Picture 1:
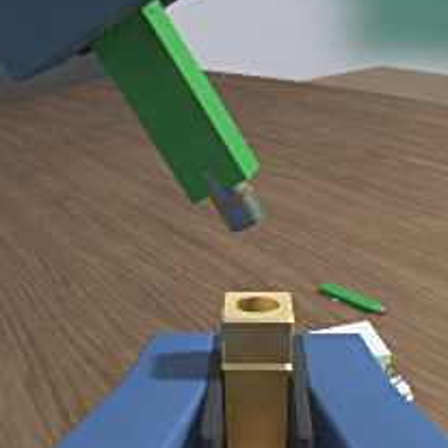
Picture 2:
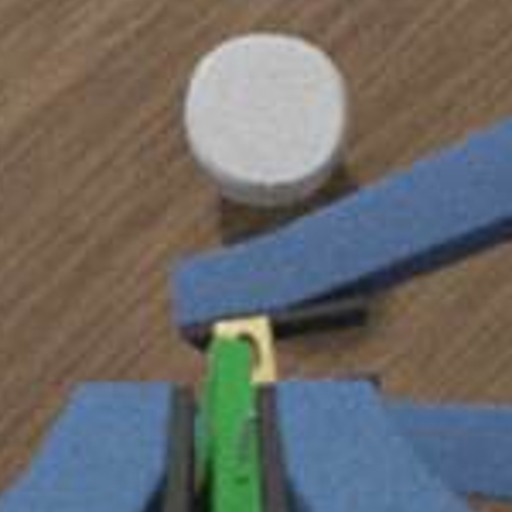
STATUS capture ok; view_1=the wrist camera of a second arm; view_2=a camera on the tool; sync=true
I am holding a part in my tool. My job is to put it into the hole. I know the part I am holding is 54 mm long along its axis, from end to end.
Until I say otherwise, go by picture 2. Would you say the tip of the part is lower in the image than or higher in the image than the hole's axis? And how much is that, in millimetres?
1 mm lower

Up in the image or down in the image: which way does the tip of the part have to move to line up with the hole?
up

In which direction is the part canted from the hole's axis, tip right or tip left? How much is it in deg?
2° left

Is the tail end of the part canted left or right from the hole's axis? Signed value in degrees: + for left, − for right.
-2

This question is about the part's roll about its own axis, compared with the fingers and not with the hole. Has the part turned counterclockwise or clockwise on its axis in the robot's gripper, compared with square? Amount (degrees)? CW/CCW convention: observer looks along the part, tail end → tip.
15° clockwise

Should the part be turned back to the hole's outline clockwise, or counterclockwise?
counterclockwise

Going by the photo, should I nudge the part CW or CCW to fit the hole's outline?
Nudge it 23° CCW.

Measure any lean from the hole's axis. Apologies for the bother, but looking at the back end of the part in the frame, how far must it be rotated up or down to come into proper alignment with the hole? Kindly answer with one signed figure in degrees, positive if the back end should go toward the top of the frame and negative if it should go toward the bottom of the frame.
+30°

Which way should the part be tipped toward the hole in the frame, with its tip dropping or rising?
dropping
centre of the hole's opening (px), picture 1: (256, 304)
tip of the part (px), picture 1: (248, 222)
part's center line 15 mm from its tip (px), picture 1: (185, 120)
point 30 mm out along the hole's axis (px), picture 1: (257, 66)
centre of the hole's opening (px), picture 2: (245, 353)
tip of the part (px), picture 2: (224, 354)
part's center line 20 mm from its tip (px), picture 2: (225, 428)
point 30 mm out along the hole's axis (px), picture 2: (242, 316)
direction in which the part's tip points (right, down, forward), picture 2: [0.00, -0.38, 0.93]
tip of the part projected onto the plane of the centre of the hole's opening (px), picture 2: (226, 364)
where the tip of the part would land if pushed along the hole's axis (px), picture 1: (248, 294)

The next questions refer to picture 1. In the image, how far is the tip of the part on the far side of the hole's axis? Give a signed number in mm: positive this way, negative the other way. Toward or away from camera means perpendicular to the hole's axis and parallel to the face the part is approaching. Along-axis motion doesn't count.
3

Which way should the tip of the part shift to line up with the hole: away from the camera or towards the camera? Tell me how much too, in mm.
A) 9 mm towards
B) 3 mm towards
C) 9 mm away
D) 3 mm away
B

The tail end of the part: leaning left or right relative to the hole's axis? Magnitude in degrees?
30° left

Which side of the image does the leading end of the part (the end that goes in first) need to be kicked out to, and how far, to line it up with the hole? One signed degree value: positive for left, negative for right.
30°
